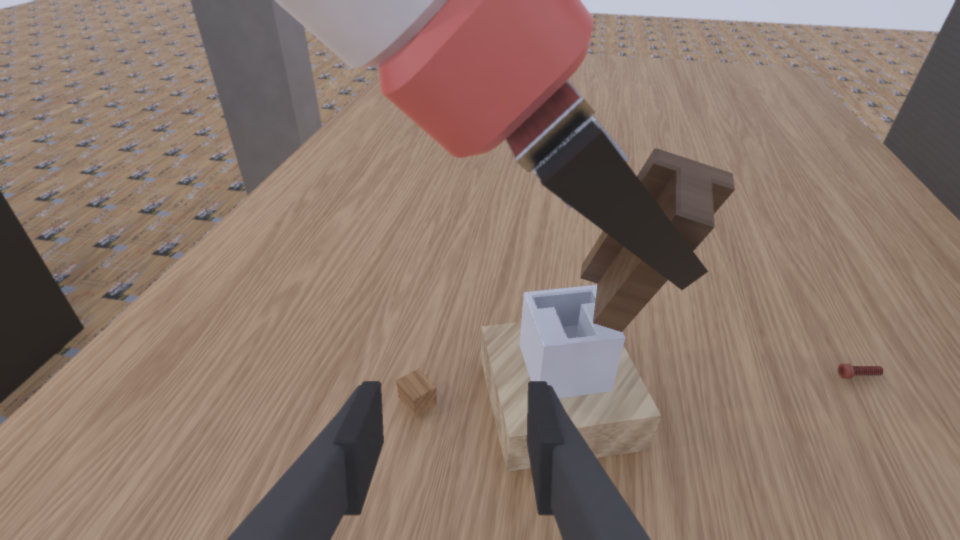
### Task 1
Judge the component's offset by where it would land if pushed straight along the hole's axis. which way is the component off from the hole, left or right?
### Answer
right
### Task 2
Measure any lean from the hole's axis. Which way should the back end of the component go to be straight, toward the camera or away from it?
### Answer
Away from the camera, by 13°.
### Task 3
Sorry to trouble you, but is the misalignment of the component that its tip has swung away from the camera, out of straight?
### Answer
Yes
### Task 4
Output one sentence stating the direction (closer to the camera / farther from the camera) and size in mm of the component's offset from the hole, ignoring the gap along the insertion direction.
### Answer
The component is 2.3 mm closer to the camera.
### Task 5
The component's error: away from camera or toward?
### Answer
Toward the camera.
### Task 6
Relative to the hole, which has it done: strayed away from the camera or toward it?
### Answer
toward
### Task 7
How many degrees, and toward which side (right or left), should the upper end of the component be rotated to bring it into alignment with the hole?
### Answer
15° to the left
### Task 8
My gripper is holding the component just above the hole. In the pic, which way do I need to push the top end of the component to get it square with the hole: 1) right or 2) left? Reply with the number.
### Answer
2
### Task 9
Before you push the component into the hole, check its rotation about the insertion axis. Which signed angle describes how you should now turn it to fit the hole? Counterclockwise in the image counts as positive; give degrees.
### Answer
+21°
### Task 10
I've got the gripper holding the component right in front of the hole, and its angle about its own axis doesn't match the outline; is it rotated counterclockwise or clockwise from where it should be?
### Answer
It's rotated 21° clockwise from where it should be.
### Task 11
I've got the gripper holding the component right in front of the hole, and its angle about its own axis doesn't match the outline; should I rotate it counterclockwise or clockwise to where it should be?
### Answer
Rotate it 21° counterclockwise.
